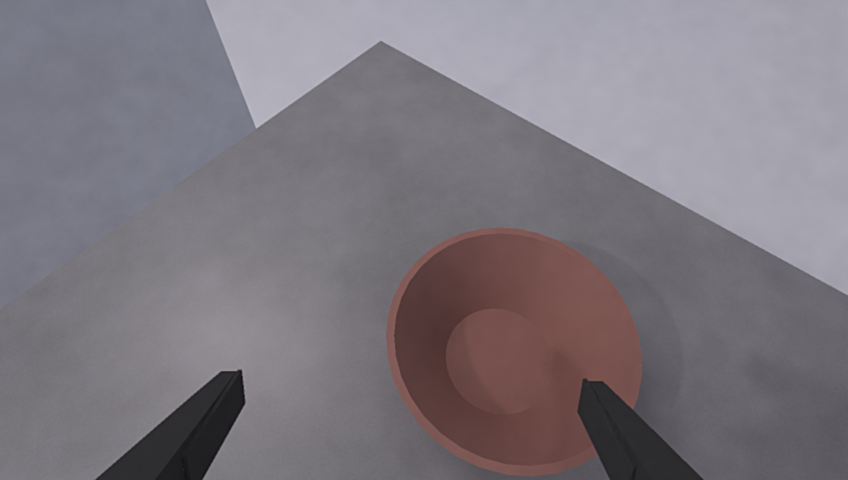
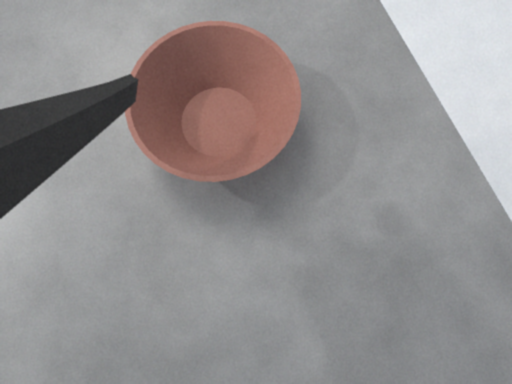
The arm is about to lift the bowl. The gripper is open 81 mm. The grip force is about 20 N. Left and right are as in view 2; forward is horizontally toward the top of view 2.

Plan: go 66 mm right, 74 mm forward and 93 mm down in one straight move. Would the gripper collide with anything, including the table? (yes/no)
yes
